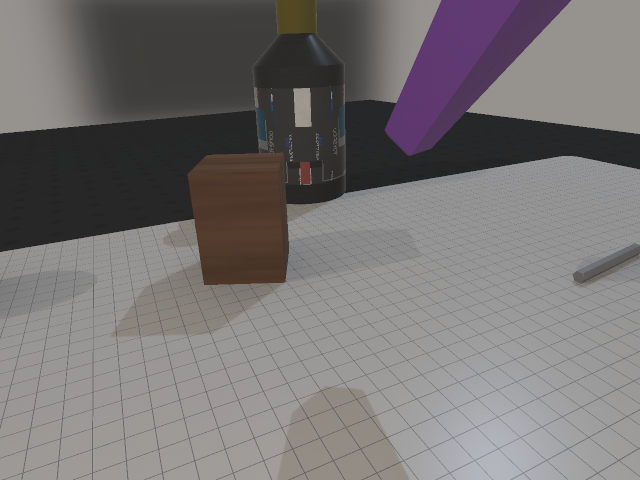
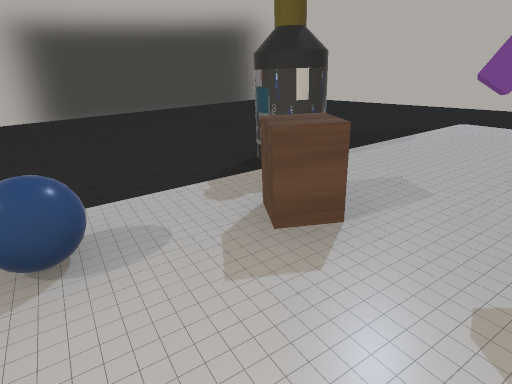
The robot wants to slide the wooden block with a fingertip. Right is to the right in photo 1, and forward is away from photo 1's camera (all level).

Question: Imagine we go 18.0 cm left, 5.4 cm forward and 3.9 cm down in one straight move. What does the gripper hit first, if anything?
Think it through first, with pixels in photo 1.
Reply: Path of the gripper's tip: (405, 143) to (41, 206)
Height above the table: 7.1 cm to 3.2 cm
After 7.2 cm, a finger hits the wooden block at (252, 172).
Answer: The wooden block
